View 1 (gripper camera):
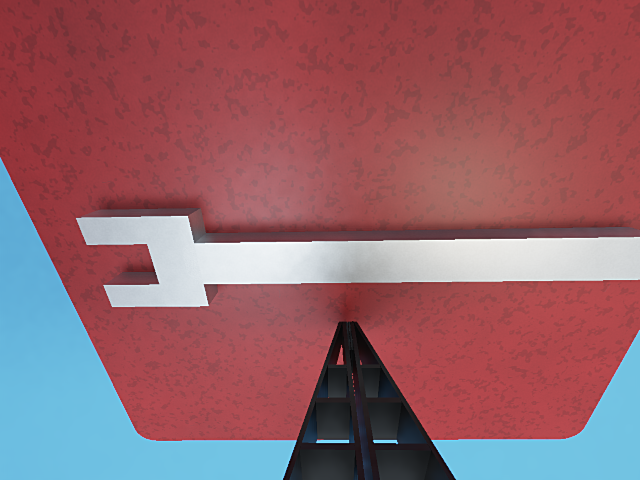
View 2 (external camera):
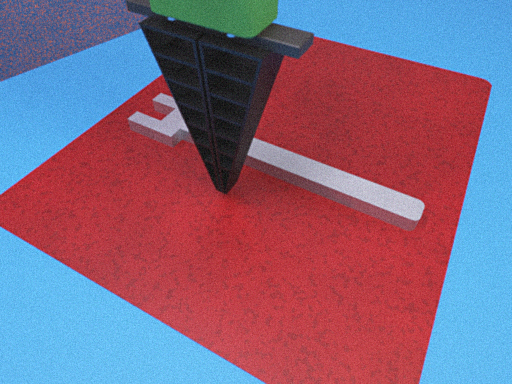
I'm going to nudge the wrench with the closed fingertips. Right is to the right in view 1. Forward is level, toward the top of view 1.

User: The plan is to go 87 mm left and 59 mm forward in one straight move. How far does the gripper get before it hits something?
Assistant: About 43 mm
